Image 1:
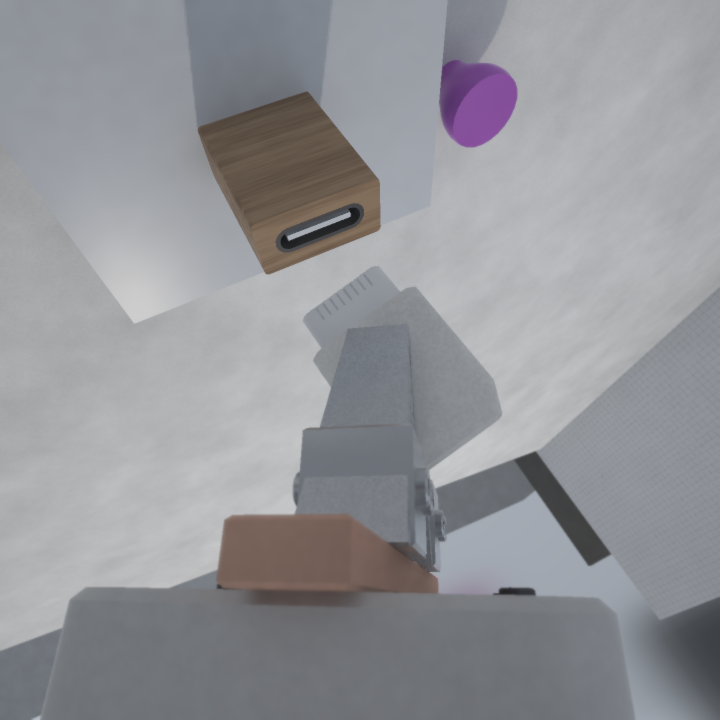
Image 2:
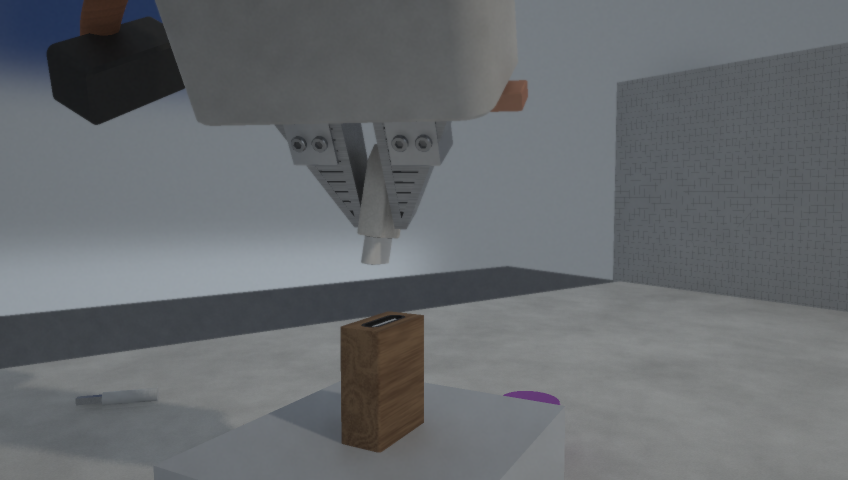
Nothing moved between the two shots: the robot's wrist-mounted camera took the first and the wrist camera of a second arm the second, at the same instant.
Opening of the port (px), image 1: (320, 228)
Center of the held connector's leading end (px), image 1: (341, 294)
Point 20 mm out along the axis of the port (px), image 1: (355, 281)
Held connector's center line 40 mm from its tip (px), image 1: (448, 436)
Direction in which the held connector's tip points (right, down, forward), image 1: [-0.54, -0.75, 0.37]
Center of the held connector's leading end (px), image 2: (375, 263)
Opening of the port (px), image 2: (384, 320)
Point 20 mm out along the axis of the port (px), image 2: (383, 268)
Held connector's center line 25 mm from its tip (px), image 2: (384, 196)
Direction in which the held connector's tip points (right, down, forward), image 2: [-0.14, 0.99, 0.02]
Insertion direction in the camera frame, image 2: [0.00, 1.00, 0.07]
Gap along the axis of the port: 22.5 mm
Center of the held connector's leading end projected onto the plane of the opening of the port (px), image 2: (375, 323)
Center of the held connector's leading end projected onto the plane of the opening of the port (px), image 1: (303, 232)

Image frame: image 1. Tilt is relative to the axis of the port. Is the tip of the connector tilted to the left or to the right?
The tip is tilted to the left.

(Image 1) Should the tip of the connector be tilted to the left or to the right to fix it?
The tip should be tilted to the right.

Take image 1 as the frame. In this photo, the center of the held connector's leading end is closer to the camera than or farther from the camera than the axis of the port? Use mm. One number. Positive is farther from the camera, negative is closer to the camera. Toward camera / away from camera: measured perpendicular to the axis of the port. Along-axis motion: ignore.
-2.0

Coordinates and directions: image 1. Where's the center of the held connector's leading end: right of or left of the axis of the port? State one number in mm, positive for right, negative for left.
-4.4

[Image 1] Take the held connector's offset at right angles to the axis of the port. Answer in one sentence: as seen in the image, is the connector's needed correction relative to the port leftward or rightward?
Its needed correction is rightward.

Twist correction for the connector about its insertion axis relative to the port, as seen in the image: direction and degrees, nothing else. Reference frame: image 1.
clockwise 14.6°

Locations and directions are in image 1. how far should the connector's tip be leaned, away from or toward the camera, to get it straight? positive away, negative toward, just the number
+7.6°

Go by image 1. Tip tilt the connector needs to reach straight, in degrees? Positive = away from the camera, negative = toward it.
+7.6°

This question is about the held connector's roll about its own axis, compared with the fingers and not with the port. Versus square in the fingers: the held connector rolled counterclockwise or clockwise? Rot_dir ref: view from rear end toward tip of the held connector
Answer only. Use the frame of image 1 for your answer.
Counterclockwise
